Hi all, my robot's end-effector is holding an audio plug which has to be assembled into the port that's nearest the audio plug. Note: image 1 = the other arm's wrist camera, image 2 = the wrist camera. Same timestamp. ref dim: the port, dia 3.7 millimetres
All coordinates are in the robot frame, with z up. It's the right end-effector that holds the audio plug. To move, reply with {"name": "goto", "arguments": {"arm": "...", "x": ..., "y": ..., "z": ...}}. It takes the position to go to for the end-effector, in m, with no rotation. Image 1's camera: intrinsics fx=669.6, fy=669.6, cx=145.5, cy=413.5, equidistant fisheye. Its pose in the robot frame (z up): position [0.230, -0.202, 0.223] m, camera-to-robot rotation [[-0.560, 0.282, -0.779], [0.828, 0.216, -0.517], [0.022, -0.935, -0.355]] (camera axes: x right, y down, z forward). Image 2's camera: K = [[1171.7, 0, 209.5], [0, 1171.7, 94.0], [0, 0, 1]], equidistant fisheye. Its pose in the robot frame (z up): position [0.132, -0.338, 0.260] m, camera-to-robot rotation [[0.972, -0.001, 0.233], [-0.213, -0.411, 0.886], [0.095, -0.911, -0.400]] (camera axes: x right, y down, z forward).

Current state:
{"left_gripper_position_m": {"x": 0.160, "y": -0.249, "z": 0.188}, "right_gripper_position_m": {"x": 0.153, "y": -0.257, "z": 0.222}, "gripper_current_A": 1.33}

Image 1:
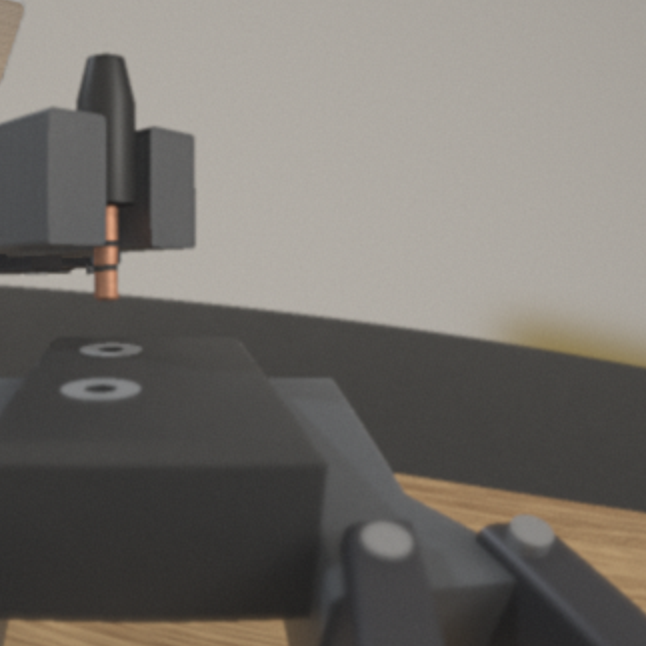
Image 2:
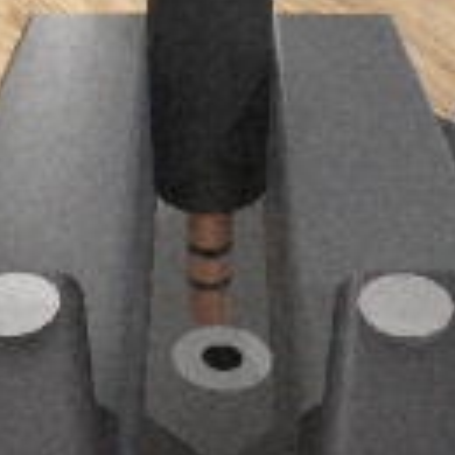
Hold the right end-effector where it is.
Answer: {"name": "goto", "arguments": {"arm": "right", "x": 0.153, "y": -0.257, "z": 0.222}}
